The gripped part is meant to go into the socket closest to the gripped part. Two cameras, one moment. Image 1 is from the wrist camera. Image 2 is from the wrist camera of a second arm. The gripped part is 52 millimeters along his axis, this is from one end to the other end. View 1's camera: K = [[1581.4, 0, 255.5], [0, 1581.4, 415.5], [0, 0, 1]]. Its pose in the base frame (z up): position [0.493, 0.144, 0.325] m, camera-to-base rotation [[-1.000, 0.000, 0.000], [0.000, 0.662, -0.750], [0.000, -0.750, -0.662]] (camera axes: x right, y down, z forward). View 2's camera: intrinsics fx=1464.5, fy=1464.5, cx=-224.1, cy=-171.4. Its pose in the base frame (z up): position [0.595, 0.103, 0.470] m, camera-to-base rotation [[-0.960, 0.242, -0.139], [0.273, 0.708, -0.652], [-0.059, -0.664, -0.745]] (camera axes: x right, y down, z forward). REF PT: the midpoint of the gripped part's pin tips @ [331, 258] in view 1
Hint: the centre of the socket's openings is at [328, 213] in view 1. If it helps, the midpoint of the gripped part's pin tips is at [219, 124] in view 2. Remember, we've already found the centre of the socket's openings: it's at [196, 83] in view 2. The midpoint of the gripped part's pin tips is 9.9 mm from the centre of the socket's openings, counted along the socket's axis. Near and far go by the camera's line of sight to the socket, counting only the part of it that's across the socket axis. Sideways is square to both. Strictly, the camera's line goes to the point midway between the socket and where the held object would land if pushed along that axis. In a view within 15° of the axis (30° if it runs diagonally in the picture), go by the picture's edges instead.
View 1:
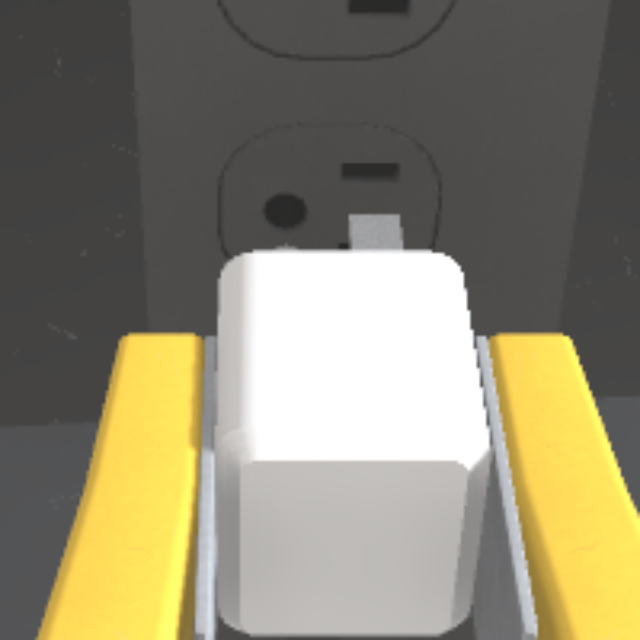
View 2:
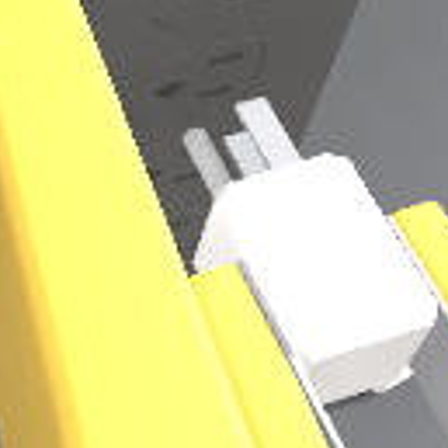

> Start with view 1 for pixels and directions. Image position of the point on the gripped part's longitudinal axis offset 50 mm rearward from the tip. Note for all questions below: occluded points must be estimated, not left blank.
[348, 537]
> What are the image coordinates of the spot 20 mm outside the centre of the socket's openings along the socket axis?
[334, 304]
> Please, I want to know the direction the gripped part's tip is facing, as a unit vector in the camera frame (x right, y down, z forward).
[0.00, -0.66, 0.75]
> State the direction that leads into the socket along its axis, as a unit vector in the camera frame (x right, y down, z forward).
[0.00, -0.66, 0.75]
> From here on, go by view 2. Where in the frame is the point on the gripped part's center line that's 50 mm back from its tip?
[350, 359]
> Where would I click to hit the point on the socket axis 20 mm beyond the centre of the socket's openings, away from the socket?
[243, 167]
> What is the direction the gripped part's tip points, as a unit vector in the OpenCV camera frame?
[-0.27, -0.71, 0.65]
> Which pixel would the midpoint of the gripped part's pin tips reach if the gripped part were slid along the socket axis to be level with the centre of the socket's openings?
[196, 84]
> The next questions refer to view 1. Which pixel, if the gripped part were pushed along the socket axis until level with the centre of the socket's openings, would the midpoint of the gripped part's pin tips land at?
[328, 214]
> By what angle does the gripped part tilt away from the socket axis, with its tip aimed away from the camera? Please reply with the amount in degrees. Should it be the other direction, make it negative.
0
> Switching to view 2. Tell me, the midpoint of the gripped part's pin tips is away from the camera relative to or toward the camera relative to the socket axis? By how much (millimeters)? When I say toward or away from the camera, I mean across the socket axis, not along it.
0 mm
